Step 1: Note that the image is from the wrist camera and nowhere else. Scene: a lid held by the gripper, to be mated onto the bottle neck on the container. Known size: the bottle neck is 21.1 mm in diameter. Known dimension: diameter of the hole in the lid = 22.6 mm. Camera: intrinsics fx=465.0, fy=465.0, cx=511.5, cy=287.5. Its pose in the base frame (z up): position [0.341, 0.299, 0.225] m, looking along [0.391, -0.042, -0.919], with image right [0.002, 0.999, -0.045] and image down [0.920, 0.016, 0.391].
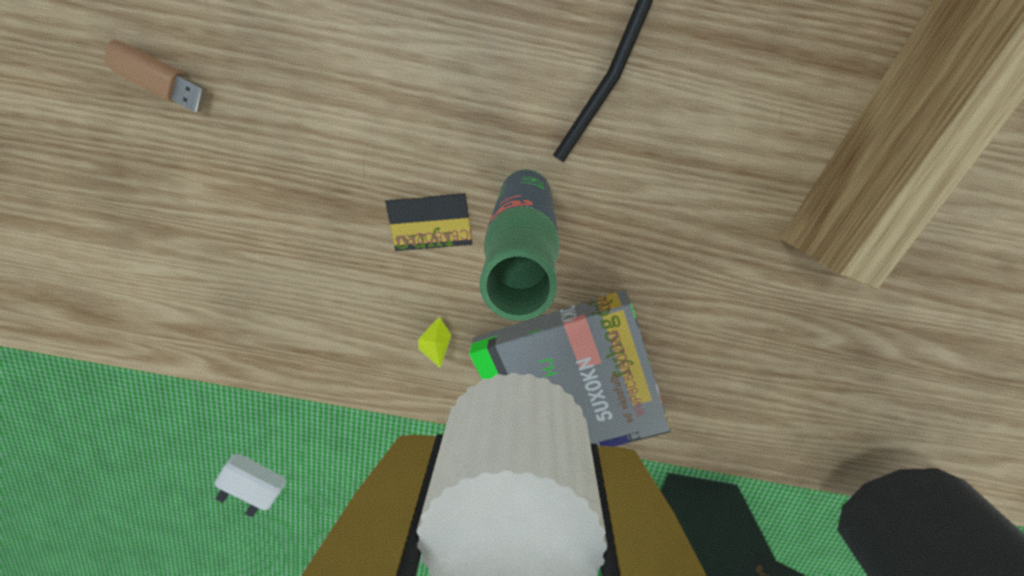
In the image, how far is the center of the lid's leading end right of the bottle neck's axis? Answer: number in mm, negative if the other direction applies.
1.9
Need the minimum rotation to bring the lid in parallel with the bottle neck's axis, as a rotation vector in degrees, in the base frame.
[0, 2, 0]
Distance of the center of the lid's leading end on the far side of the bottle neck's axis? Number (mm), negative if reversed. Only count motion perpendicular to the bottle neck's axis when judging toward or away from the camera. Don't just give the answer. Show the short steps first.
Leading end at [516, 434], bottle neck at [518, 286]
Gap along the axis ≈ 45.2 mm
Pushed straight on, it lands at [522, 324]
Its miss has a component of 37.5 px farther from the camera
Scale that way ≈ 3.29 px/mm
Offset = 37.5 / 3.29 = 11.4 mm
So: 11.4
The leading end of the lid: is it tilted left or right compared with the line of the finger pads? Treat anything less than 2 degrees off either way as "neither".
neither
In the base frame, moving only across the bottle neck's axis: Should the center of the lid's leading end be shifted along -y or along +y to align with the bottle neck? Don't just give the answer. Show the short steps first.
Move right ≈ -1.9 mm, along [0.05, 1.00, 0.00]
Move farther from the camera ≈ -11.4 mm, along [1.00, -0.05, 0.00]
y: -1.9 × 1.0 + -11.4 × -0.05 = -1.3 mm
So: -y
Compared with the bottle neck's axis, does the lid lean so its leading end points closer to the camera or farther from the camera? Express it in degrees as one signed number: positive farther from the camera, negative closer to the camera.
2
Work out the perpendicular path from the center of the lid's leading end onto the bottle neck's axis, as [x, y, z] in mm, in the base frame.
[-11.5, -1.2, 0.0]
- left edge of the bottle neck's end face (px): [480, 284]
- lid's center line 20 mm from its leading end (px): [512, 520]
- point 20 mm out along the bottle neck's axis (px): [515, 320]
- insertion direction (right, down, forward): [0.04, -0.39, 0.92]
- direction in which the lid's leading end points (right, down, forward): [0.04, -0.35, 0.93]
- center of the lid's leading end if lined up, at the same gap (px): [510, 383]
